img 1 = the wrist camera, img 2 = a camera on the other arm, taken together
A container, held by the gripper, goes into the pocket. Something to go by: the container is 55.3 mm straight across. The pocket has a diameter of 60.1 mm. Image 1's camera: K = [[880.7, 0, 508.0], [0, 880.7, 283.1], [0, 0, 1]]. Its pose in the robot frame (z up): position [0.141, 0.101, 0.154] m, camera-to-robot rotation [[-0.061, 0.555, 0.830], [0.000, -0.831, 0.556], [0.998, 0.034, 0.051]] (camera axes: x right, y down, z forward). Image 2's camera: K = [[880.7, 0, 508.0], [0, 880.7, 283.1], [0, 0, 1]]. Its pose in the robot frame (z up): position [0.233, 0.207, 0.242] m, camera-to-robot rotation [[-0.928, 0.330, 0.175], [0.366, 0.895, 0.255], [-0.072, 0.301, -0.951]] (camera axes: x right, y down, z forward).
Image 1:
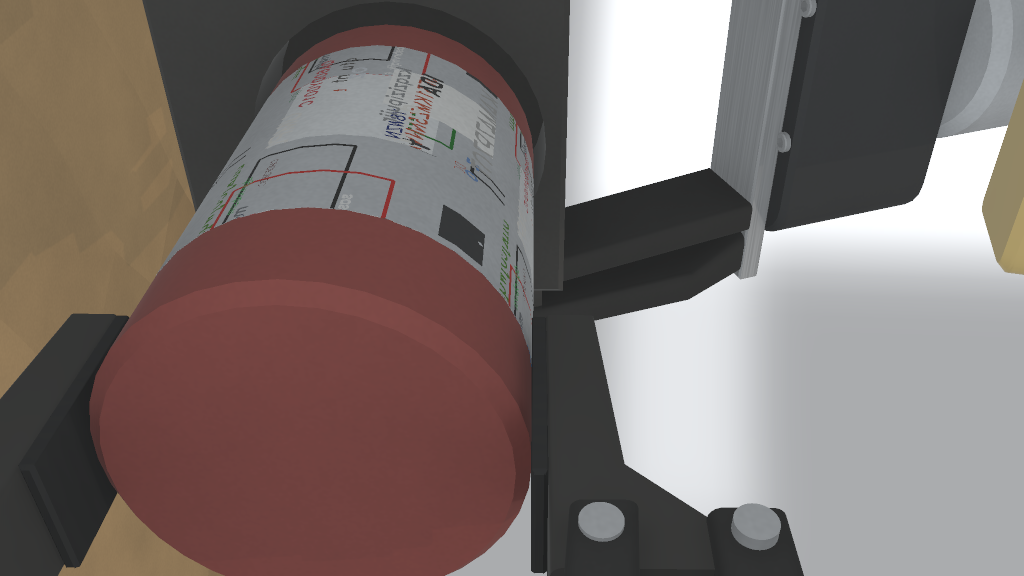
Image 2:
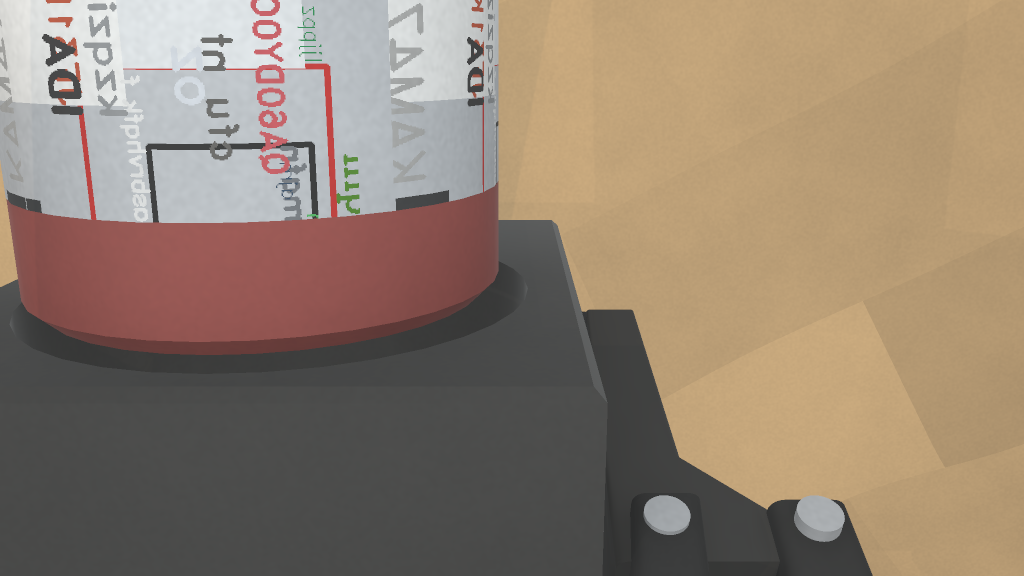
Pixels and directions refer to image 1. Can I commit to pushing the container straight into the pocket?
Yes. It's lined up and straight, so push it straight in.

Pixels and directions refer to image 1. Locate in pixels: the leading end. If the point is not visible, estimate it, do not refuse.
(400, 153)

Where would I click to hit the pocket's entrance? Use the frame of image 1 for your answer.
(400, 147)

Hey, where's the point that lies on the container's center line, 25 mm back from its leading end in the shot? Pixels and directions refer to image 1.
(382, 214)

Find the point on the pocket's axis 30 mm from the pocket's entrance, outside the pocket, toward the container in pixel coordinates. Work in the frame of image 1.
(379, 222)

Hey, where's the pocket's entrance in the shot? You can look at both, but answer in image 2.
(285, 288)

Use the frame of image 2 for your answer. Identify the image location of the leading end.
(275, 286)

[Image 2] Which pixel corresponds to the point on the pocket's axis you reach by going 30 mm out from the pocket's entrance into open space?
(268, 36)

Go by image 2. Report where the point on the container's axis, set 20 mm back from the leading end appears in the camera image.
(264, 122)

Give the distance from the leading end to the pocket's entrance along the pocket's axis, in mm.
0 mm

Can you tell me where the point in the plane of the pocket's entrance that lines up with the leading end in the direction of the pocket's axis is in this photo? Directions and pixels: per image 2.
(275, 287)

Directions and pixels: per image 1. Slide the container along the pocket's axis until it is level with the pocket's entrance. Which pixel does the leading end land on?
(400, 153)
